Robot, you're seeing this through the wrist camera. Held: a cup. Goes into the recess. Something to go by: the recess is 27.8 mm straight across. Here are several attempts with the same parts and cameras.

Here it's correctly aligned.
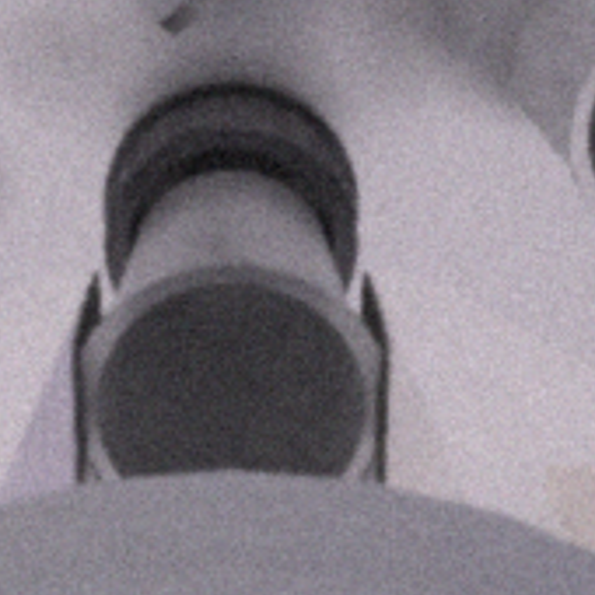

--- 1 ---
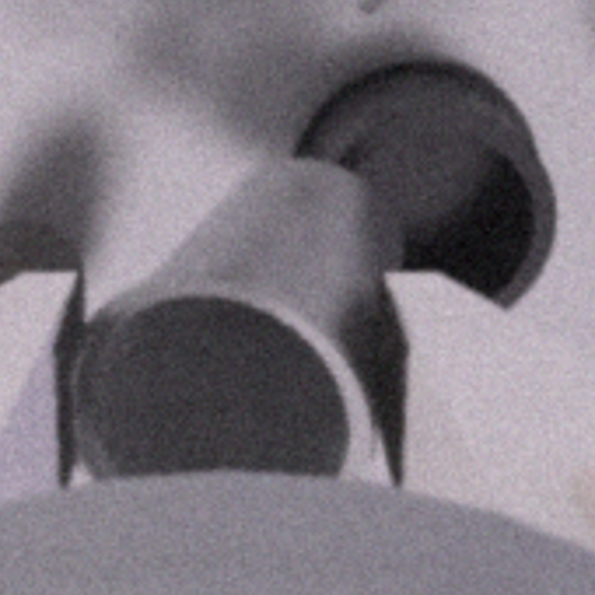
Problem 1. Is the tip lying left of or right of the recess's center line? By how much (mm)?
17.1 mm left

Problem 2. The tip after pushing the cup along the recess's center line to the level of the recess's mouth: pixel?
(300, 217)

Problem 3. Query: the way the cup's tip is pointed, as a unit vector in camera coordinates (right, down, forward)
[0.26, -0.33, 0.91]

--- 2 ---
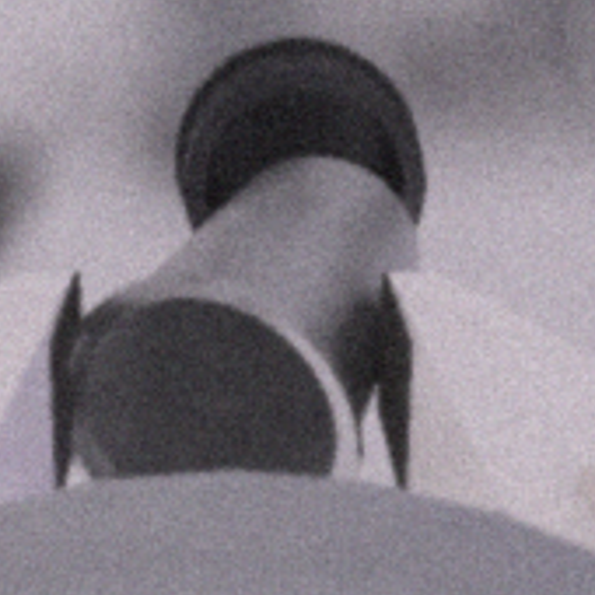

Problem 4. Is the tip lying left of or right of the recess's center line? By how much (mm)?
1.3 mm right

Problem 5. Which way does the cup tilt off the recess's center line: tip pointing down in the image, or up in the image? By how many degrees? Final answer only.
9 deg up

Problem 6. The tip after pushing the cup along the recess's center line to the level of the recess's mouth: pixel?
(313, 219)

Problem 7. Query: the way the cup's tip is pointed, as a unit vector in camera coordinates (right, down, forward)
[0.33, -0.34, 0.88]

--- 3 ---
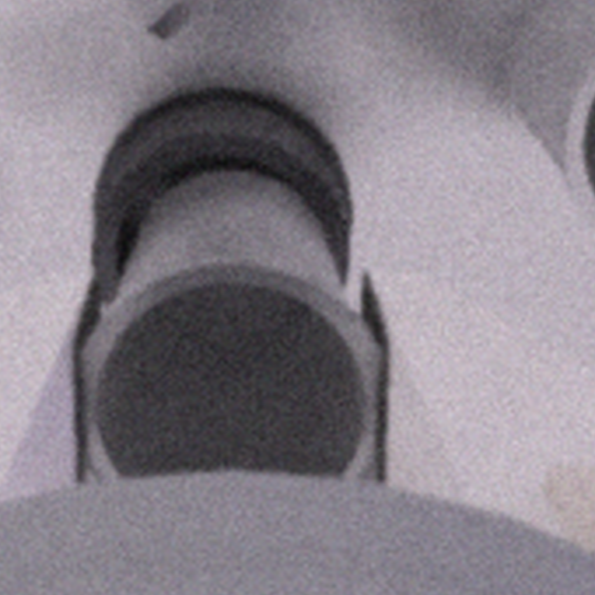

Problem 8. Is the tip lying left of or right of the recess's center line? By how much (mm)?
1.4 mm right

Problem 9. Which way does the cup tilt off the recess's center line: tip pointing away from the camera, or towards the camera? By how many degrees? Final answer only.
0 deg

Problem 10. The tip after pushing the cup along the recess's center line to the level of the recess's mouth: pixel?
(231, 256)

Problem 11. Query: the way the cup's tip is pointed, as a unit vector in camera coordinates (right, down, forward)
[0.00, -0.27, 0.96]

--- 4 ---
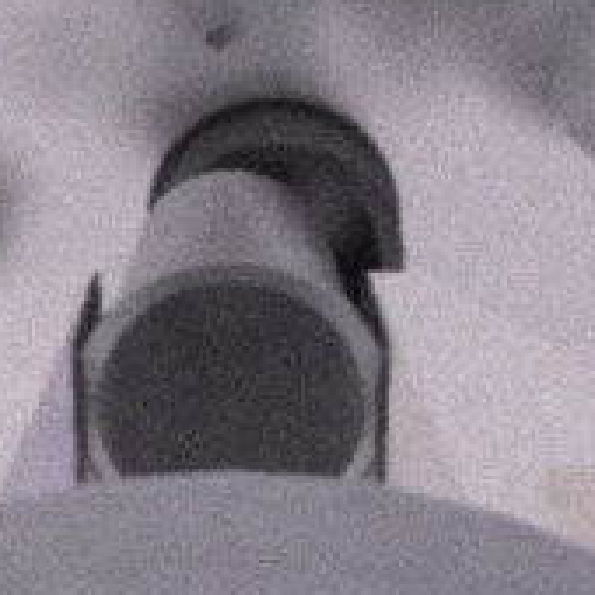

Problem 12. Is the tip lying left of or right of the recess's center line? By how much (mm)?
6.2 mm left

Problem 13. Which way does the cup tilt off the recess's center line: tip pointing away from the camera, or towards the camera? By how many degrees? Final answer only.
0 deg

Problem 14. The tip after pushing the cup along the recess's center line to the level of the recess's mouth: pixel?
(230, 246)

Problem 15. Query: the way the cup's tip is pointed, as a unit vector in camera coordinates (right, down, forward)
[0.00, -0.27, 0.96]

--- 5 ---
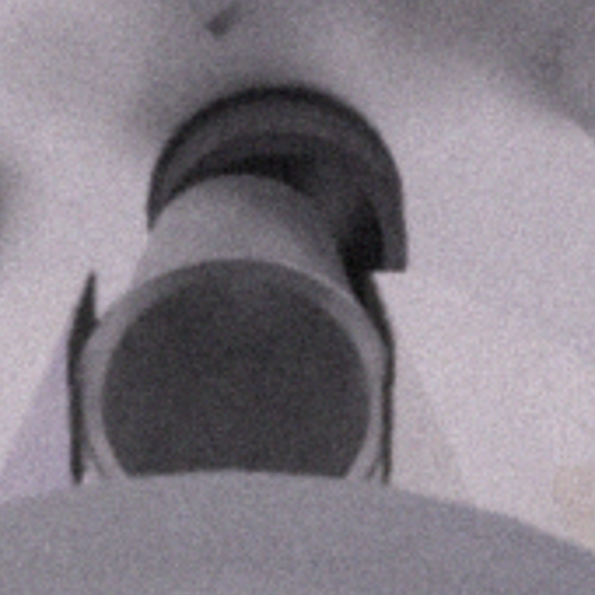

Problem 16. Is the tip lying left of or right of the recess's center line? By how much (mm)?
5.2 mm left

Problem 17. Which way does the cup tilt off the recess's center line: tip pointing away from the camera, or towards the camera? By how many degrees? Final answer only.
1 deg away

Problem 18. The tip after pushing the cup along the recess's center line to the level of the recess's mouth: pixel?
(240, 257)

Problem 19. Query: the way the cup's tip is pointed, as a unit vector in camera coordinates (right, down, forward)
[0.02, -0.24, 0.97]

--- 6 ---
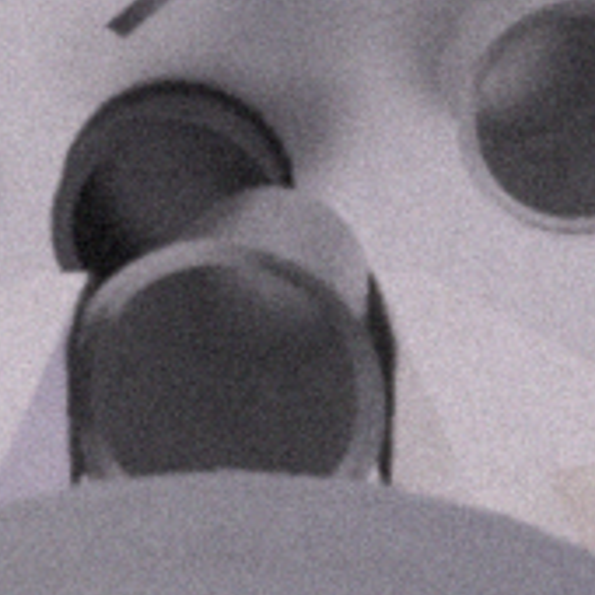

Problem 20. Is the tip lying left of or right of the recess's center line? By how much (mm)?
15.6 mm right

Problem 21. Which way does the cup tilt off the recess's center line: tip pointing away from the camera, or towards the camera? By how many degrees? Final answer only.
2 deg away

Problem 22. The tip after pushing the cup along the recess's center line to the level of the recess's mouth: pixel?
(273, 237)

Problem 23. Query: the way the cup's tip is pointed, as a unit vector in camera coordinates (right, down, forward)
[0.15, -0.18, 0.97]

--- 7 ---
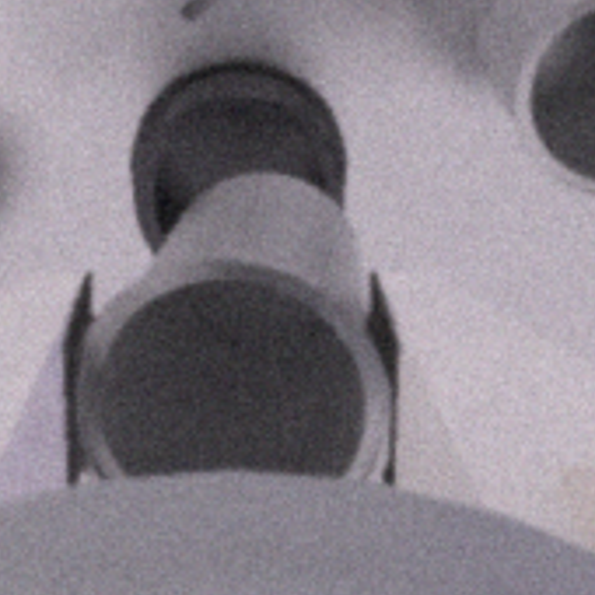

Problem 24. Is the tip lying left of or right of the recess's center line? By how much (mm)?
3.1 mm right

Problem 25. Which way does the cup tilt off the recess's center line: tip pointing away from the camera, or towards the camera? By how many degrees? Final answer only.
1 deg away

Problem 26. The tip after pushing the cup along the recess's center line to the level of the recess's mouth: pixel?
(258, 185)

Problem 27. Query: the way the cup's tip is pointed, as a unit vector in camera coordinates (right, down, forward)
[0.11, -0.25, 0.96]
